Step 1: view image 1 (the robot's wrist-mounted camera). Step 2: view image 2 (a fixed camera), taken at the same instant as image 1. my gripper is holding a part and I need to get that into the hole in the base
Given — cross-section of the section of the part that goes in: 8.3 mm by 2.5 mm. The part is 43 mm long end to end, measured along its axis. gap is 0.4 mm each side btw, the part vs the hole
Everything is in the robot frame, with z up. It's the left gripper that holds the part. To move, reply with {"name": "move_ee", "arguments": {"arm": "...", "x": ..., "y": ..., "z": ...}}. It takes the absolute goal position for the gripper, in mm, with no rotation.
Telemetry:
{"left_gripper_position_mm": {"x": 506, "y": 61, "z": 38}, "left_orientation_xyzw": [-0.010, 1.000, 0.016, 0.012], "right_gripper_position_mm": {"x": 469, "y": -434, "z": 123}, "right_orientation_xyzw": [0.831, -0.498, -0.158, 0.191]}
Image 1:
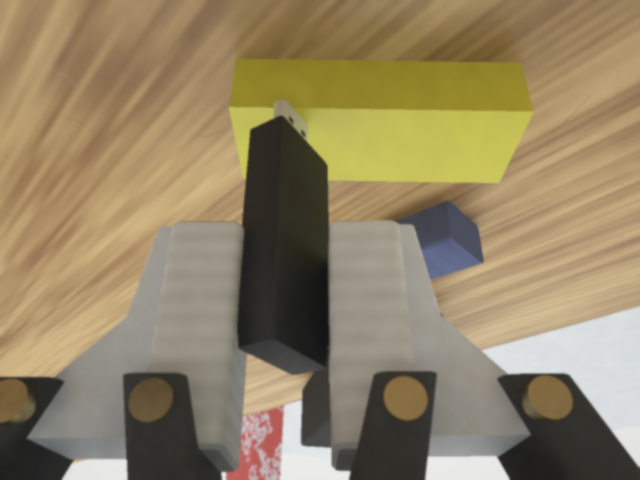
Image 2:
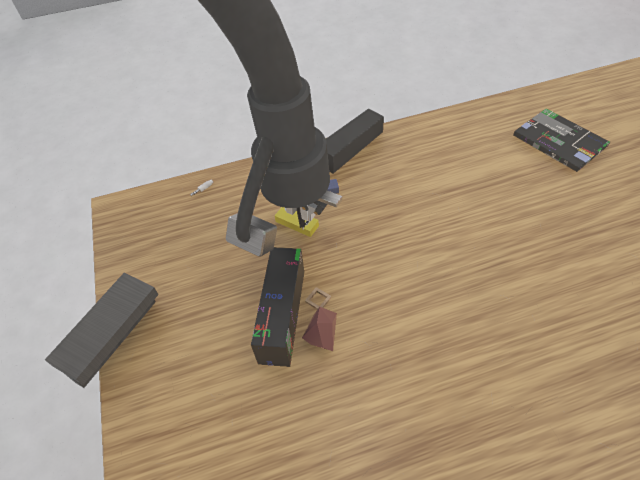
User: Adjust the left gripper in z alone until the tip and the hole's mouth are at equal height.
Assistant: {"name": "move_ee", "arguments": {"arm": "left", "x": 506, "y": 61, "z": 38}}
